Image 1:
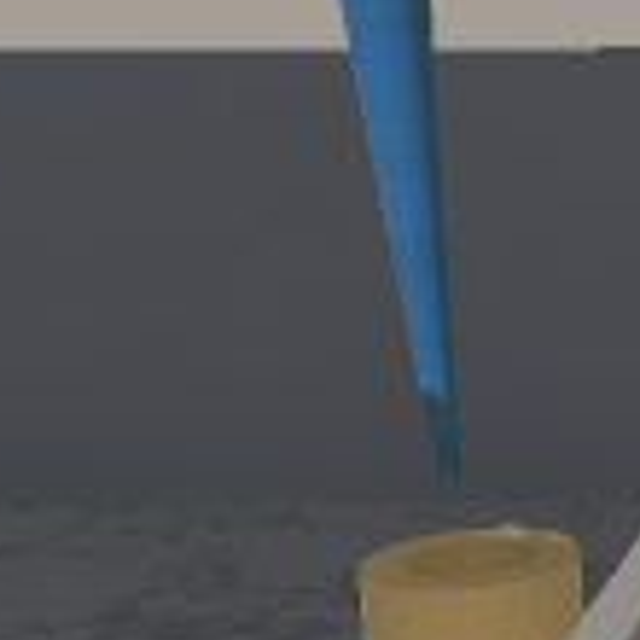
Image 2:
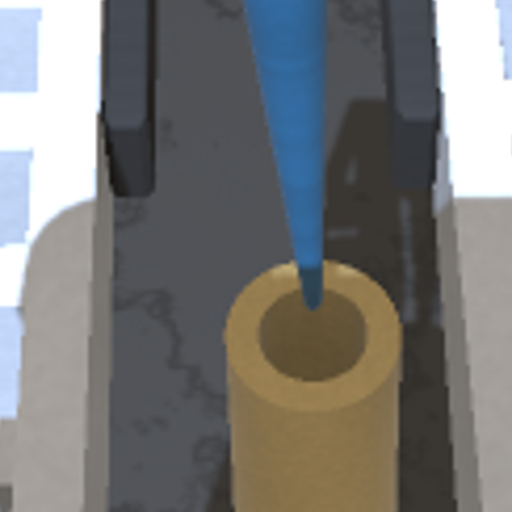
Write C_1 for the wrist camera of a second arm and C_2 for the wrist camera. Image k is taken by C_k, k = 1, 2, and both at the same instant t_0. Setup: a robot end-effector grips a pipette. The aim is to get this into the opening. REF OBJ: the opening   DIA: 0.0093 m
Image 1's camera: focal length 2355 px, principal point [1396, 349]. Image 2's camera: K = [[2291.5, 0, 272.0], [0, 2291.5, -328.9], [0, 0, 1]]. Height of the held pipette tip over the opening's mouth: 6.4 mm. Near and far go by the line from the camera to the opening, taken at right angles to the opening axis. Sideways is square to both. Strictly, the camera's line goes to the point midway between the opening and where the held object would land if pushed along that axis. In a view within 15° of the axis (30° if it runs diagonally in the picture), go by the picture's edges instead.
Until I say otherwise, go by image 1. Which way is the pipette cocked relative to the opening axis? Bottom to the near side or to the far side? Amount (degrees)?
near side, 1°

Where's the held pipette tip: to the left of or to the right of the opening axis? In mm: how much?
left, 0.8 mm

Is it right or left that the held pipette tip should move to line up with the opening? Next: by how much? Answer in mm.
right, 0.8 mm

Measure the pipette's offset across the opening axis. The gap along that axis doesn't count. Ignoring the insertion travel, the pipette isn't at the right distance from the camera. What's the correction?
Move it farther from the camera.

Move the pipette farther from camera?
Yes
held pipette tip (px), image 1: [450, 476]
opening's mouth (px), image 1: [470, 557]
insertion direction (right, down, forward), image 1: [0.00, 0.98, 0.22]
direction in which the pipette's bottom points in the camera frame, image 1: [0.05, 0.98, 0.21]
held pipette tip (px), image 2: [312, 301]
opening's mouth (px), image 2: [313, 333]
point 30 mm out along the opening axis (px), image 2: [310, 103]
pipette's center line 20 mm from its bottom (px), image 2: [299, 149]
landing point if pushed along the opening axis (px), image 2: [313, 347]
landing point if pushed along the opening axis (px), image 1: [458, 563]

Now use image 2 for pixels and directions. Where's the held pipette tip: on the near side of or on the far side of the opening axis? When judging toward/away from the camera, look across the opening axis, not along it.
near side
